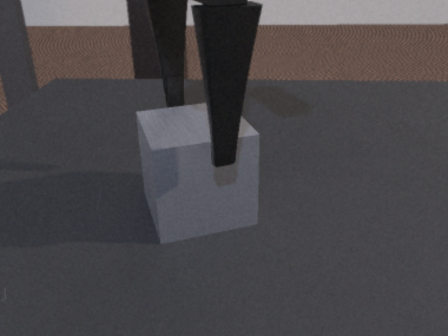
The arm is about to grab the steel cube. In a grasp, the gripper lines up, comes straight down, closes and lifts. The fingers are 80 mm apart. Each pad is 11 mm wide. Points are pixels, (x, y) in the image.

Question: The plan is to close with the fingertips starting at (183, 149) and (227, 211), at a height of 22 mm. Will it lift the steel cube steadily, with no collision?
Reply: Yes.
